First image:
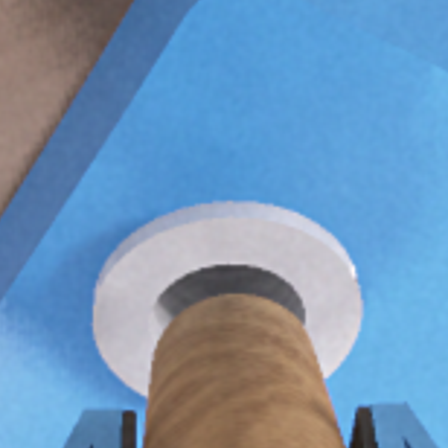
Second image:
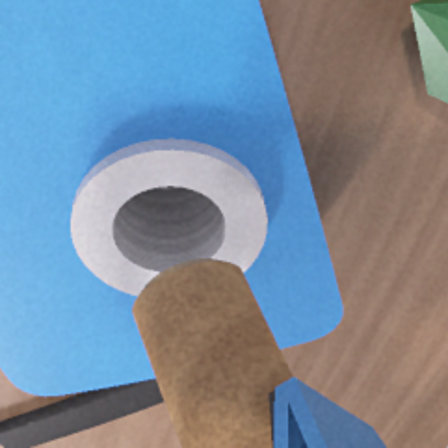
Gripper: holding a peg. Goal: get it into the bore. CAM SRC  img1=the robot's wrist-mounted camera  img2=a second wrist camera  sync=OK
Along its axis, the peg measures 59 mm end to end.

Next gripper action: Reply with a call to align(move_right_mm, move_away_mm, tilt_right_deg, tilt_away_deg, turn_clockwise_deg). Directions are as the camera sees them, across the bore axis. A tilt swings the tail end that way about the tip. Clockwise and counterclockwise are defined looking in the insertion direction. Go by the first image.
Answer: align(-0.4, 3.1, -1, 23, 0)
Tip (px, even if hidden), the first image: x=233, y=363
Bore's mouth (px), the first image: x=227, y=323
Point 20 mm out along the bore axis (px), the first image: x=233, y=440
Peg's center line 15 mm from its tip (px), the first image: x=238, y=413
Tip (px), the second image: x=184, y=285
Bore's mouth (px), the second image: x=169, y=231
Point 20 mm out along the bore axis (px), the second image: x=171, y=318
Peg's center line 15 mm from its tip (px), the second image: x=218, y=366
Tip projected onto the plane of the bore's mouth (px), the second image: x=182, y=241
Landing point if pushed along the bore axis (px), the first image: x=229, y=304
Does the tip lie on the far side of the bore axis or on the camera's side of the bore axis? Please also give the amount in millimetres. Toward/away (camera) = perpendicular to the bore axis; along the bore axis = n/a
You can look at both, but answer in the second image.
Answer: 2.3 mm to the far side
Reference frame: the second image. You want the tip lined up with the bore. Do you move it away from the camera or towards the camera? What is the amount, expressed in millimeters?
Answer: 2.3 mm towards
